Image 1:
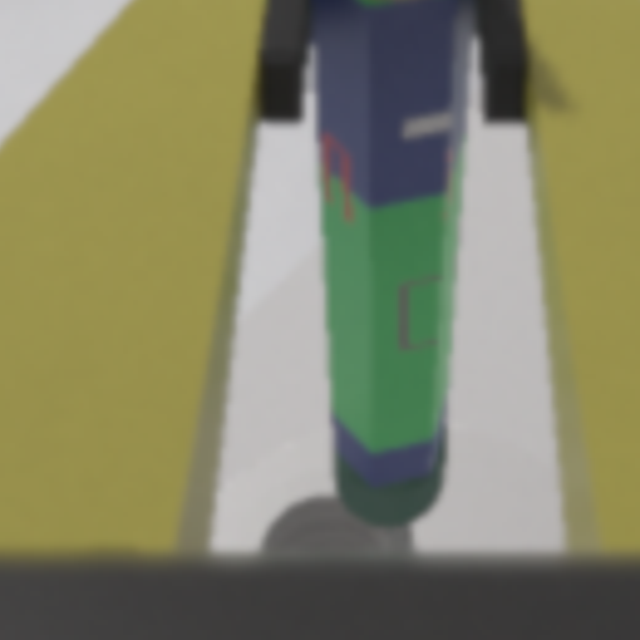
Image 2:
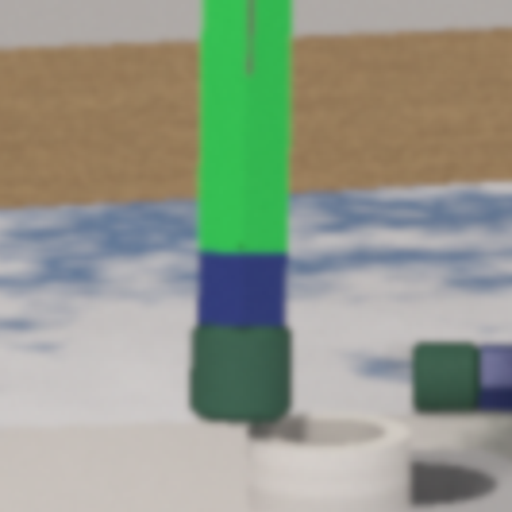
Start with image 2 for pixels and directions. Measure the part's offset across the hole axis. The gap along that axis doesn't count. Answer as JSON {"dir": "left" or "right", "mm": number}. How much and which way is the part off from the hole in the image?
{"dir": "left", "mm": 8.8}
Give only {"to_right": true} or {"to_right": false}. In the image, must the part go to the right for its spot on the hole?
{"to_right": true}
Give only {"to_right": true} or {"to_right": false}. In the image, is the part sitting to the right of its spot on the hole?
{"to_right": false}
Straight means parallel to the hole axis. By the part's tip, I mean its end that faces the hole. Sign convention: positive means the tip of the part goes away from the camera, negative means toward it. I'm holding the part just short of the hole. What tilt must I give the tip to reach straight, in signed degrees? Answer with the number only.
6
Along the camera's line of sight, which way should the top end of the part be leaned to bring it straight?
Toward the camera
